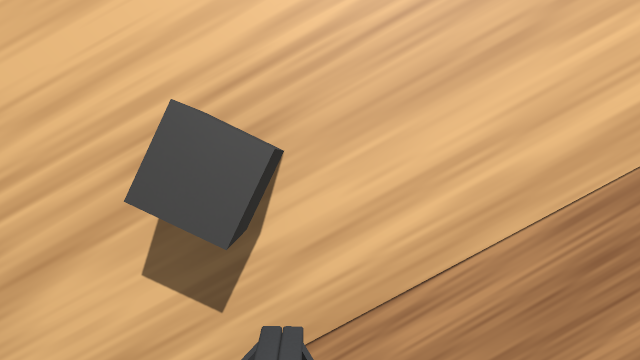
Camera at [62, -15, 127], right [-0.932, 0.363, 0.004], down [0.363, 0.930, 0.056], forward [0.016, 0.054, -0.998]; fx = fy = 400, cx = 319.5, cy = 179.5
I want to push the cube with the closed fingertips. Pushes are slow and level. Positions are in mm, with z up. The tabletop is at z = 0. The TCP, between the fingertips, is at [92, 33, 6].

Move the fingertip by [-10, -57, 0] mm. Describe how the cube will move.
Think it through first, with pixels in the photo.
The push goes from [282, 337] to [244, 154].
In the photo, it goes mostly up.
The center of mass is at [213, 173]. Projected to the push's height, it's at [220, 172].
The push's line passes right of the center of mass.
Pushing up, right of the center of mass, turns it counterclockwise.
Answer: It slides, and turns counterclockwise by about 20° (seen from above).
